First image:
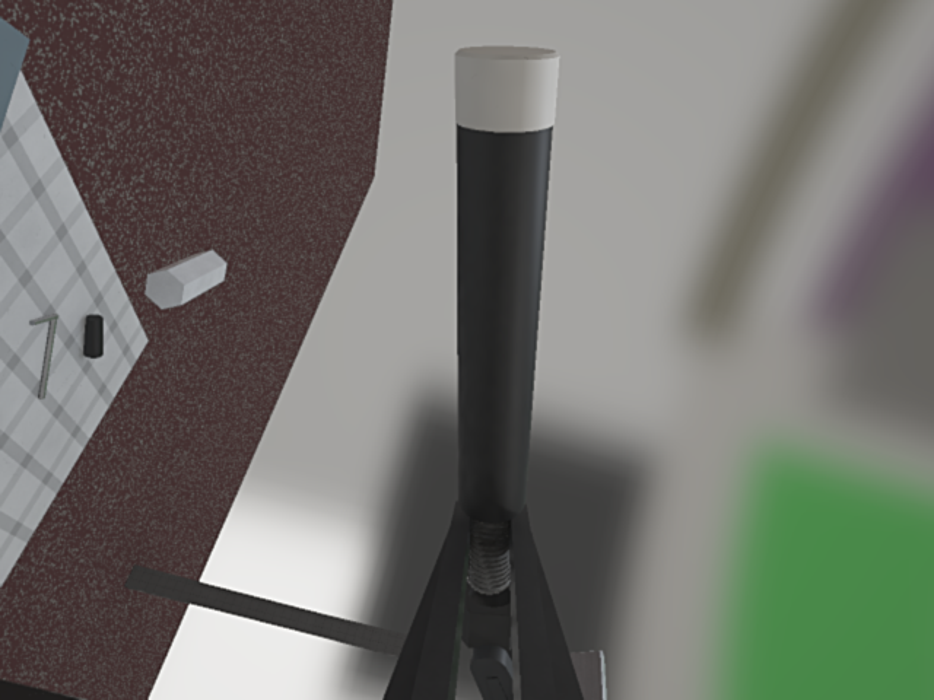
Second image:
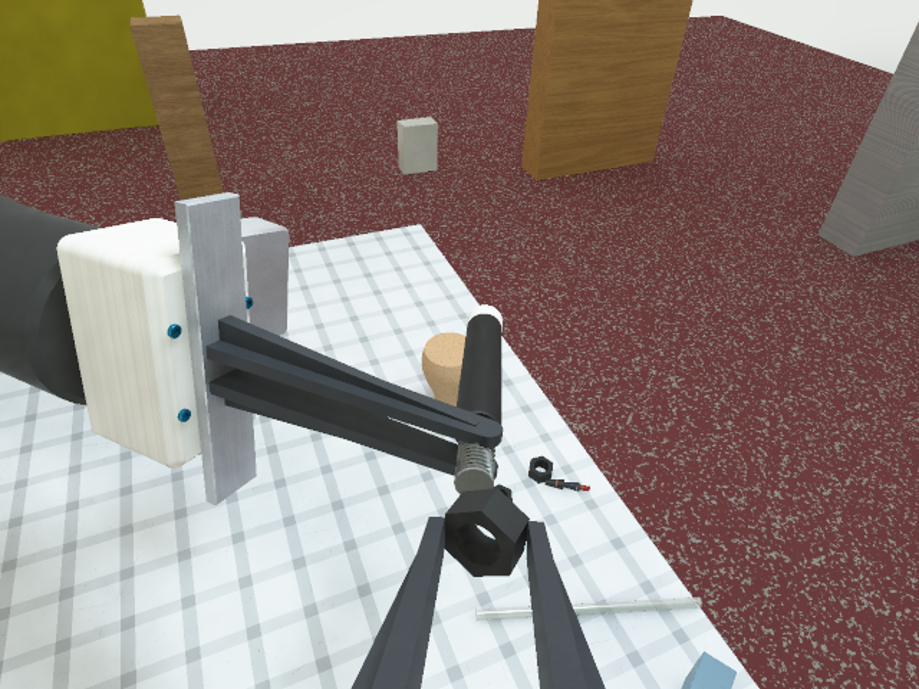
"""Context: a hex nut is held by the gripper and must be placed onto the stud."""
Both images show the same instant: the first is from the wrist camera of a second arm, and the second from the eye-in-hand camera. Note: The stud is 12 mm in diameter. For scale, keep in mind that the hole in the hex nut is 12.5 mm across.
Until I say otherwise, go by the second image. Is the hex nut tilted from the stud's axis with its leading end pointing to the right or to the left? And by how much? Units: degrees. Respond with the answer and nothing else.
right, 23 degrees
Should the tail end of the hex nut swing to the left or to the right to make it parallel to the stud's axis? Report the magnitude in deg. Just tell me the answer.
right, 23 degrees
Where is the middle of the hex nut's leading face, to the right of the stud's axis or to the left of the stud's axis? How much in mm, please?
right, 5.9 mm
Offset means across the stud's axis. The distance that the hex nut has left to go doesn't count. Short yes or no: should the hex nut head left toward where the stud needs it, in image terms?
Yes
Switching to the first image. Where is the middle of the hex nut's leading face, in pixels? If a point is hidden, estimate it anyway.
(491, 594)
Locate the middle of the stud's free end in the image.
(489, 576)
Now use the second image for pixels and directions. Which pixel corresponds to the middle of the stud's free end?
(473, 484)
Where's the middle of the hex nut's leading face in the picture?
(493, 520)
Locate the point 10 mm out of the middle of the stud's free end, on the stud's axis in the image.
(472, 507)
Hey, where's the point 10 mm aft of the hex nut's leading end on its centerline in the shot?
(477, 544)
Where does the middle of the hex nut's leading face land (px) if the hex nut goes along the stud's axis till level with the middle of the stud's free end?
(494, 484)
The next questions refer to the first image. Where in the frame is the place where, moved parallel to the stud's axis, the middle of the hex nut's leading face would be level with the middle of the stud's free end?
(492, 558)
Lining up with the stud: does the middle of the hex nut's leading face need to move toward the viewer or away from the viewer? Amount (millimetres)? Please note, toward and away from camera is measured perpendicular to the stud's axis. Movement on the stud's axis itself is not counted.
toward, 5.8 mm
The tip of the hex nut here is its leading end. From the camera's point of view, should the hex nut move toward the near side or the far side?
Toward the near side.
